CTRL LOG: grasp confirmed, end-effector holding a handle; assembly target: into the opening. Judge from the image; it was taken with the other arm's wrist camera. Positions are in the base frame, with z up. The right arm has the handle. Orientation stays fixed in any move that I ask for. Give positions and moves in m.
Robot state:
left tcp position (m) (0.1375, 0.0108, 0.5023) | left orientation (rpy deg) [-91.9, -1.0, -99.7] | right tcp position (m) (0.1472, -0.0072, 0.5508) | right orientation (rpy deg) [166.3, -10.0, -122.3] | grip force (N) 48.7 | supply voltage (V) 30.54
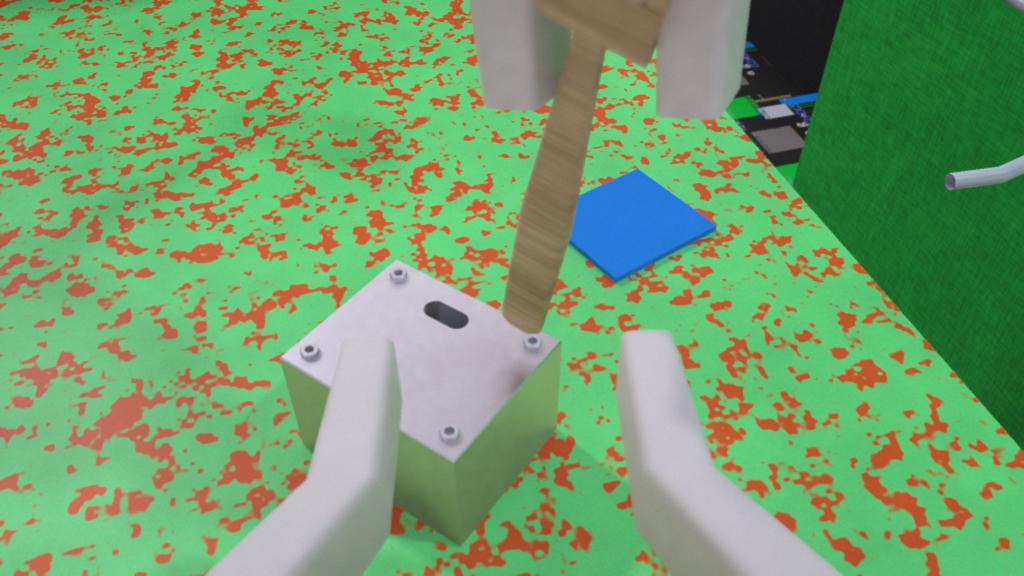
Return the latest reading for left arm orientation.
[-91.9, -1.0, -99.7]
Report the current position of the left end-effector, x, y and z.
(0.1375, 0.0108, 0.5023)
